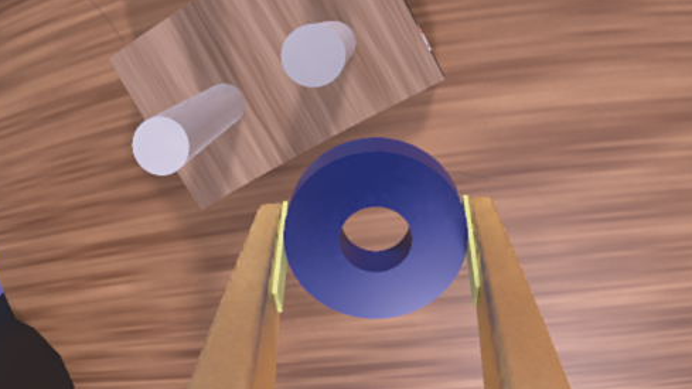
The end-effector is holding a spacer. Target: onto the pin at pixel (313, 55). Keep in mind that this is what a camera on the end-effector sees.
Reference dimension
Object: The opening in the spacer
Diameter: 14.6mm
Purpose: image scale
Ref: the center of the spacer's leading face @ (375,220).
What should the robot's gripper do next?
Tilt the spacer's back end 5 deg up in the image, pivoting on its leading end. Move the spacer 13 mm left and 35 mm up in the image. Then guide it straight on.
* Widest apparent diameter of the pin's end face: 65 px
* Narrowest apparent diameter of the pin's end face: 63 px
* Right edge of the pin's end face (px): (345,54)
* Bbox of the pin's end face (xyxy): [281, 24, 345, 86]
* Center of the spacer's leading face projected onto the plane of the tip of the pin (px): (375,209)
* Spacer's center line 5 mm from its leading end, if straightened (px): (375,228)
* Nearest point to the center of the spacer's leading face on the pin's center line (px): (309,58)
